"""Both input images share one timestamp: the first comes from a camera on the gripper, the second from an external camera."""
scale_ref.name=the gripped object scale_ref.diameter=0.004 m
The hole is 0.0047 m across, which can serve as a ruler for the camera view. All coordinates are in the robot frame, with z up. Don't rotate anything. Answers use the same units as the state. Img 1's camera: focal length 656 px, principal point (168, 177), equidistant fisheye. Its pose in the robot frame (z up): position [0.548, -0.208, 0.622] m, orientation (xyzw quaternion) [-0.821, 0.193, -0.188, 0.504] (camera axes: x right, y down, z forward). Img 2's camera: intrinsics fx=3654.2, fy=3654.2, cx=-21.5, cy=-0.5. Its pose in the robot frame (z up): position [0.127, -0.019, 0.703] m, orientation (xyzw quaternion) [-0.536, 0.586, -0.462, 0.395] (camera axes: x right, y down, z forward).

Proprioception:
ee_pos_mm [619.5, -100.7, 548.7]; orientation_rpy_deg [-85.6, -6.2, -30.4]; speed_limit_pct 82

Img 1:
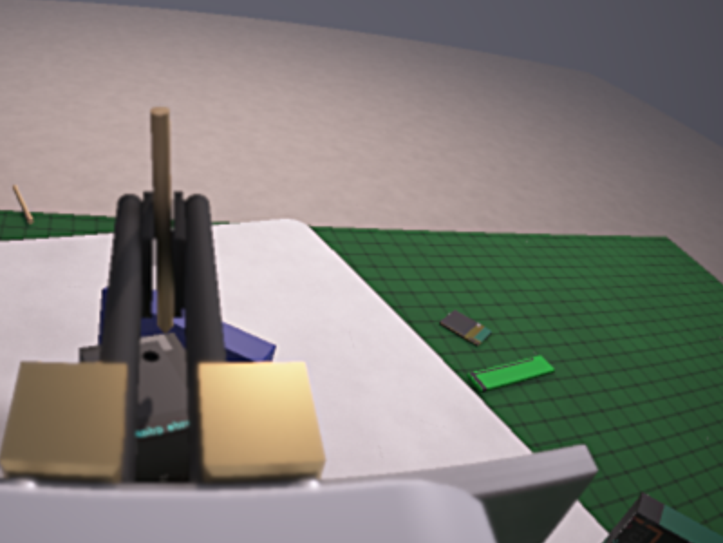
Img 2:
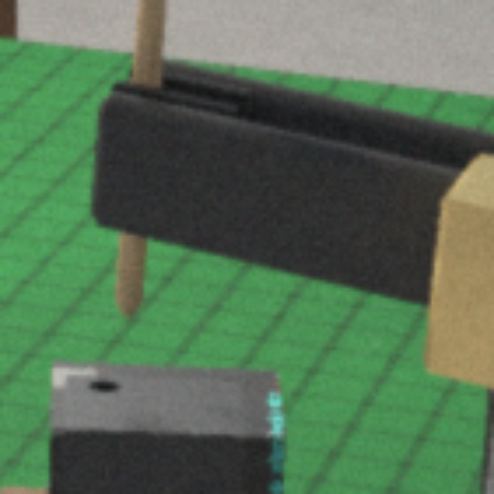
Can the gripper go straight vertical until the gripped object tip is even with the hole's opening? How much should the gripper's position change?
[0.0, 0.0, -10.7]
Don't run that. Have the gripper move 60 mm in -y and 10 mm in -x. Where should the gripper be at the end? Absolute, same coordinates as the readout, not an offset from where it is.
[609.5, -160.7, 548.7]
